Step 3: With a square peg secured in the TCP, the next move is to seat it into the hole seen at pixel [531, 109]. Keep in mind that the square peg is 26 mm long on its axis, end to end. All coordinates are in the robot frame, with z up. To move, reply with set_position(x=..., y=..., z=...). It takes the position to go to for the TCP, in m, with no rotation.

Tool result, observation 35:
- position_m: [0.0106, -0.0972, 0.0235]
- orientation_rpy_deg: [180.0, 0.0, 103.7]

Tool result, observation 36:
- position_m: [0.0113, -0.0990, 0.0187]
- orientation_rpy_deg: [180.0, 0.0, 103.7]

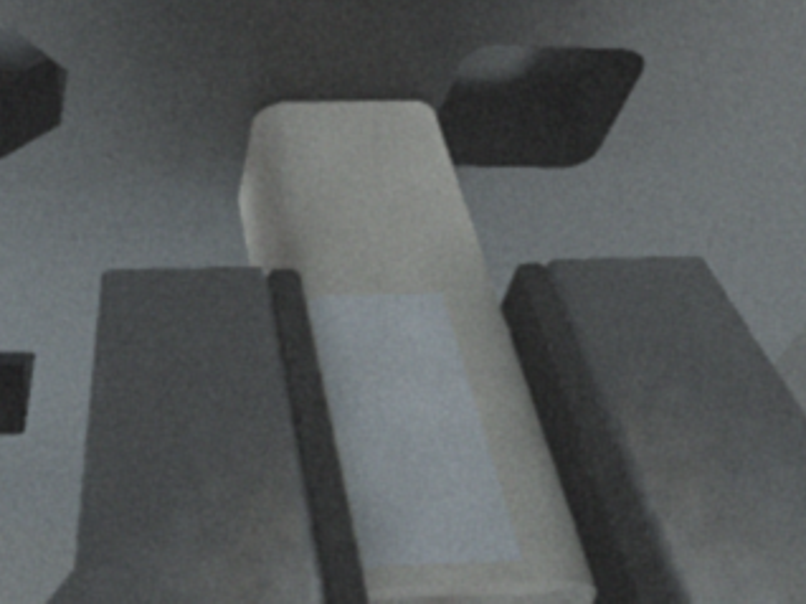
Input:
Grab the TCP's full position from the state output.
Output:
[0.0113, -0.0990, 0.0187]

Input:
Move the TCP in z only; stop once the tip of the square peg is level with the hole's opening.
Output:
set_position(x=0.0113, y=-0.0990, z=0.0185)

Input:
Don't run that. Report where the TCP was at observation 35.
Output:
[0.0106, -0.0972, 0.0235]

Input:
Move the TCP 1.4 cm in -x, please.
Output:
set_position(x=-0.0027, y=-0.0990, z=0.0187)
